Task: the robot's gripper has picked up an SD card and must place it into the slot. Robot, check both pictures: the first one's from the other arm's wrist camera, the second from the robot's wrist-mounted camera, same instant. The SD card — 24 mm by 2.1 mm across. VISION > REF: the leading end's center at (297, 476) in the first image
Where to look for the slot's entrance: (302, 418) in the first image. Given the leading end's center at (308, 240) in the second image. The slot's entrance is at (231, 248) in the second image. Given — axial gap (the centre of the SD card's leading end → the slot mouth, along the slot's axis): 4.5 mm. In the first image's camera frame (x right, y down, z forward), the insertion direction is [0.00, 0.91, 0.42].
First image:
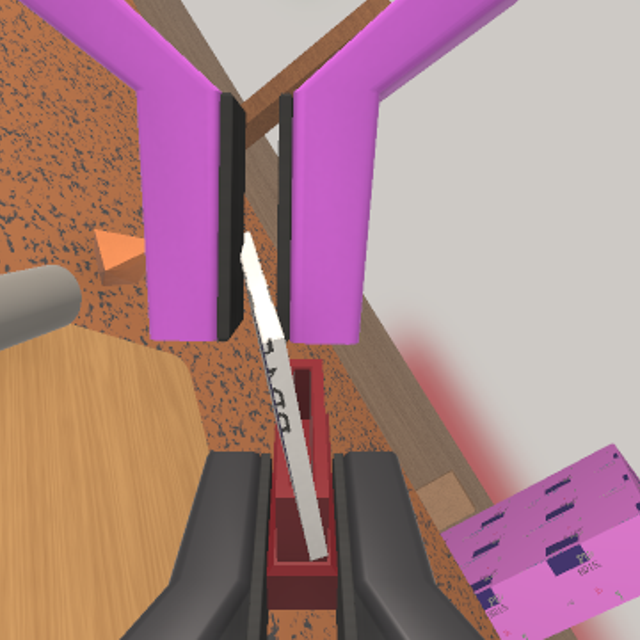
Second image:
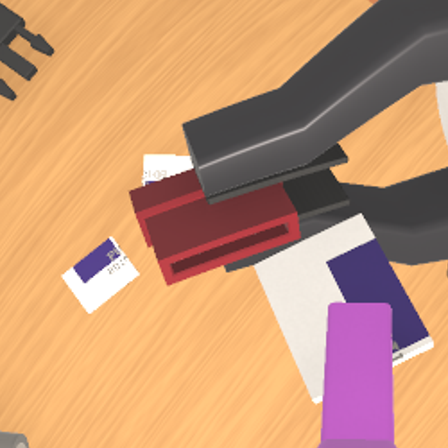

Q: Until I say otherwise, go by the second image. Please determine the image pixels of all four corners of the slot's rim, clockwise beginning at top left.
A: (170, 265), (287, 223), (289, 234), (174, 275)

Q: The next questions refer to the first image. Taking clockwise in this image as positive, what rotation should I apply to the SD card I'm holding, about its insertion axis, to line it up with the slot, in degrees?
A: +13°

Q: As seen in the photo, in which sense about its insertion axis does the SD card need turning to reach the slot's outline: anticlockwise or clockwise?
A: clockwise

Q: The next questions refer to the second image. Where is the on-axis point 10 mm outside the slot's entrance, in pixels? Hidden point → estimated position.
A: (246, 282)

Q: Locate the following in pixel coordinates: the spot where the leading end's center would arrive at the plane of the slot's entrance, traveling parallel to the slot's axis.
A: (300, 227)

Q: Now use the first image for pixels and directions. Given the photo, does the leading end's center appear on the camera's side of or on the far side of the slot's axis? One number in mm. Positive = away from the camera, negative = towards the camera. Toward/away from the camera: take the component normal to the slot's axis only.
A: -15.0

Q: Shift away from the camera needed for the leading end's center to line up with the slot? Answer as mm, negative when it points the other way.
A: 15.0

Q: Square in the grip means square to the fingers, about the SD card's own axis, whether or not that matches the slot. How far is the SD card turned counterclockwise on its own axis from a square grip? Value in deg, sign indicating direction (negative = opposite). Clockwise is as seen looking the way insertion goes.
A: 15

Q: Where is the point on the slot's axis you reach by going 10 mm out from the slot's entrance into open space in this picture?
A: (302, 370)

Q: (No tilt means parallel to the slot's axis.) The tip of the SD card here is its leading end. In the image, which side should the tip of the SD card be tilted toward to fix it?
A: Left

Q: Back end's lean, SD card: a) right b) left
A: b

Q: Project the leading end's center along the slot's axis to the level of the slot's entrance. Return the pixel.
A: (298, 499)

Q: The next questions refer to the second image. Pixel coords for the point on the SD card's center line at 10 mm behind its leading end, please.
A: (327, 278)
